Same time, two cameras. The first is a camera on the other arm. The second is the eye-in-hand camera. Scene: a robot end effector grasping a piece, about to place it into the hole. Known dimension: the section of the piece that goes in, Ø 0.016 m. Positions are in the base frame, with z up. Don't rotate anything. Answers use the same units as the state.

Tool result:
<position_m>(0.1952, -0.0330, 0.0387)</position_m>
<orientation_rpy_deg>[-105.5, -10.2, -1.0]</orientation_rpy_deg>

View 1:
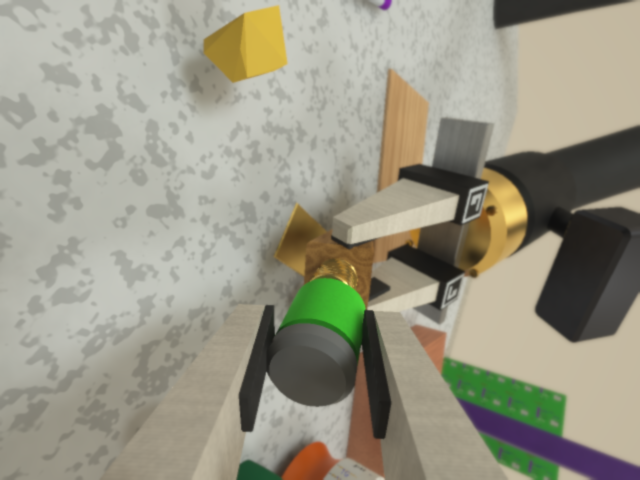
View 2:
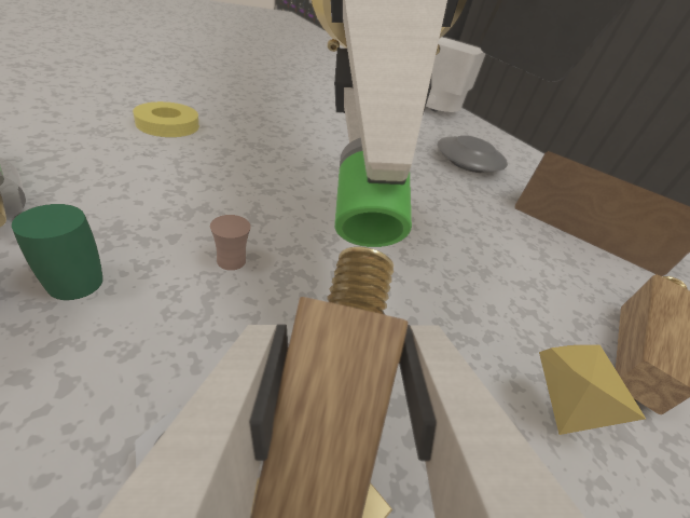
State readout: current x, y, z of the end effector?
(0.1952, -0.0330, 0.0387)
